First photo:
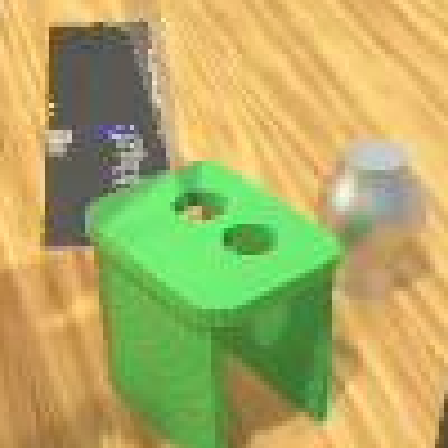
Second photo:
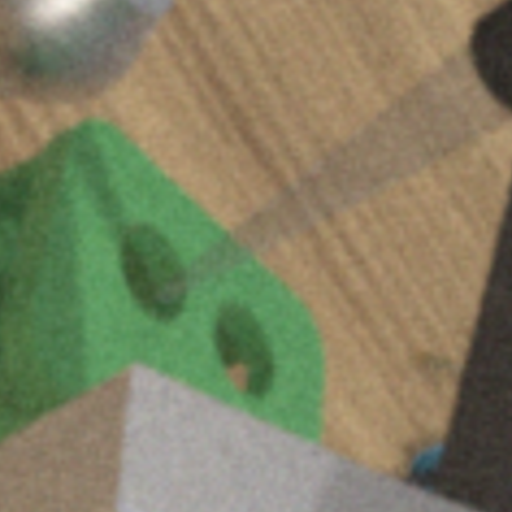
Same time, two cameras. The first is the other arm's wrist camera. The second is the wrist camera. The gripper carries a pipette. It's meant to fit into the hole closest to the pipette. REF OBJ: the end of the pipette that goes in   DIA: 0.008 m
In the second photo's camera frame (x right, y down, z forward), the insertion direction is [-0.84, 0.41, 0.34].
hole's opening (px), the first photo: [200, 204]
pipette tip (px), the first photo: [185, 204]
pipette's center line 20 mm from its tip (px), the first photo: [165, 113]
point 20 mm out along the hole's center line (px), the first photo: [196, 120]
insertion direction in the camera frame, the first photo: [-0.02, 0.81, 0.59]
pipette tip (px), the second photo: [162, 295]
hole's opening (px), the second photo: [153, 271]
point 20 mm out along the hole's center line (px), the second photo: [305, 211]
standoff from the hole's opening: 1.7 mm
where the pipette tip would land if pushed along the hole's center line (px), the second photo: [150, 299]
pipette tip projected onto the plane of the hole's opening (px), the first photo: [186, 210]
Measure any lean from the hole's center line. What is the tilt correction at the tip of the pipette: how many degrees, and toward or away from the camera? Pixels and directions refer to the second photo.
10° toward the camera
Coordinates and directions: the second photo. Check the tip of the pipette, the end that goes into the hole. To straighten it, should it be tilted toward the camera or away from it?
Toward the camera
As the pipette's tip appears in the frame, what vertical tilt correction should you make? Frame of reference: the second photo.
Tip tilted up
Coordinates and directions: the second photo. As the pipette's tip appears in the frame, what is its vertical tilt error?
Tip tilted down
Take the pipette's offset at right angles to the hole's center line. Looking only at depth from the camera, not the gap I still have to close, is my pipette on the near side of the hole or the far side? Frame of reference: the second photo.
It's on the near side.
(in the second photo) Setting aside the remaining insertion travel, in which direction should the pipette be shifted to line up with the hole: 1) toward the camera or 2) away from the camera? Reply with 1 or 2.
2
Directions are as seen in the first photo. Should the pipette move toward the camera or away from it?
away
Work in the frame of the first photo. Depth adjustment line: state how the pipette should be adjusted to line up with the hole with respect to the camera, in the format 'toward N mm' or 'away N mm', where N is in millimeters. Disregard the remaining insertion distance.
away 2.3 mm
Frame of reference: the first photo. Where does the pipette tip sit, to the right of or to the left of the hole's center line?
left
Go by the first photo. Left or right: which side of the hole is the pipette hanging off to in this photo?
left
